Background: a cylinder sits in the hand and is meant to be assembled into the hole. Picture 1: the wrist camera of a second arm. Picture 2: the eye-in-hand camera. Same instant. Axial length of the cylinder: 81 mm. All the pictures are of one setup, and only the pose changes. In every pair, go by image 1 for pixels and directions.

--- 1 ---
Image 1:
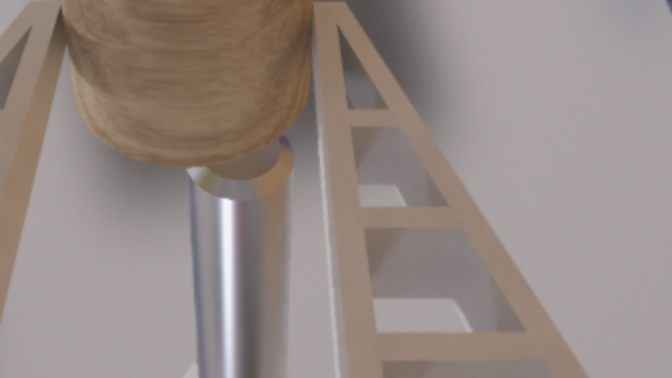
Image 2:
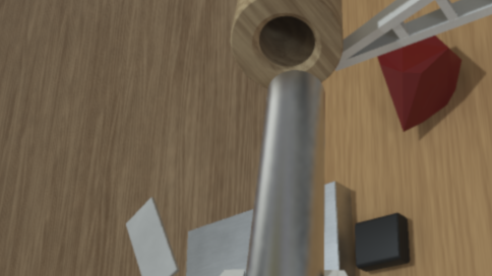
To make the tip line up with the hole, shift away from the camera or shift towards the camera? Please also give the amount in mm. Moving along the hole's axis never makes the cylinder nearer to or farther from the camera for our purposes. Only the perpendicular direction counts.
0.7 mm towards
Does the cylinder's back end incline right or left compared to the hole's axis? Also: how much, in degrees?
0.0 degrees

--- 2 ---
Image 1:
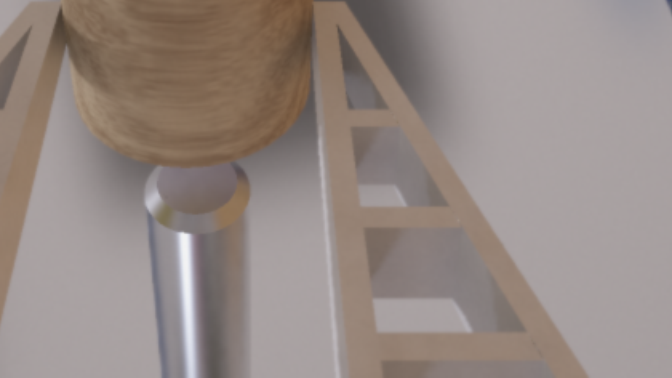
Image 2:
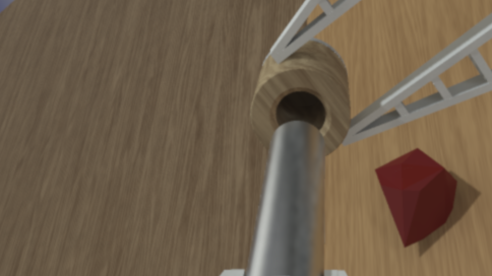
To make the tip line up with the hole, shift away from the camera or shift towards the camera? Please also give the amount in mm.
0.0 mm
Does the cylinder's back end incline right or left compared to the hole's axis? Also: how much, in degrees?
0.0 degrees

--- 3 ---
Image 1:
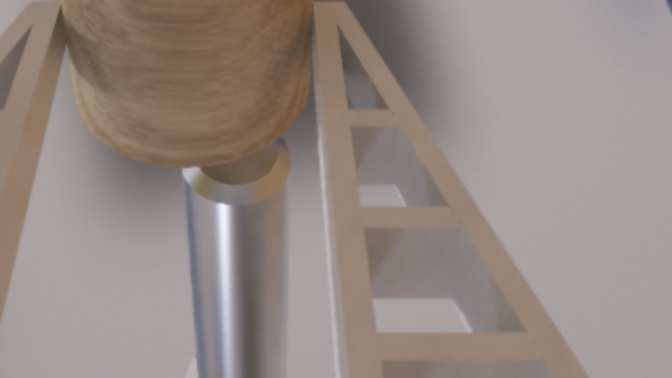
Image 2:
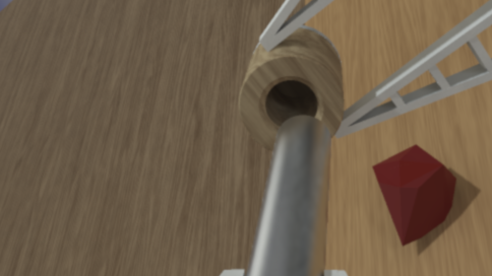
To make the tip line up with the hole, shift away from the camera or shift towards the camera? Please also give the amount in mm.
1.2 mm away
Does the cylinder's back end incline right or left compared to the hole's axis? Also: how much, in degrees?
0.5 degrees right

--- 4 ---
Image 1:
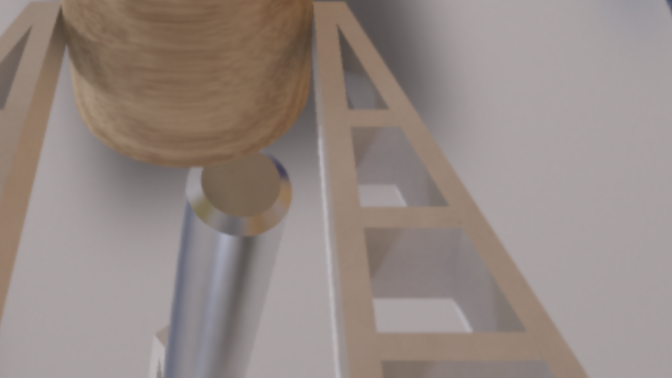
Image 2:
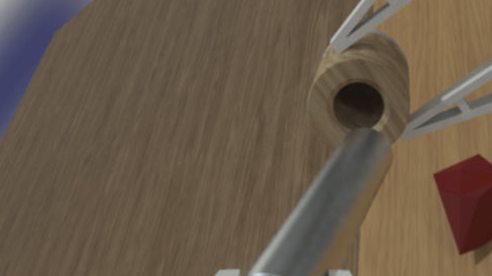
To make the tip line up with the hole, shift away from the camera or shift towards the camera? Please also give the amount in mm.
0.5 mm away
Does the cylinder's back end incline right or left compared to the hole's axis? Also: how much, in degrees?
6.1 degrees left
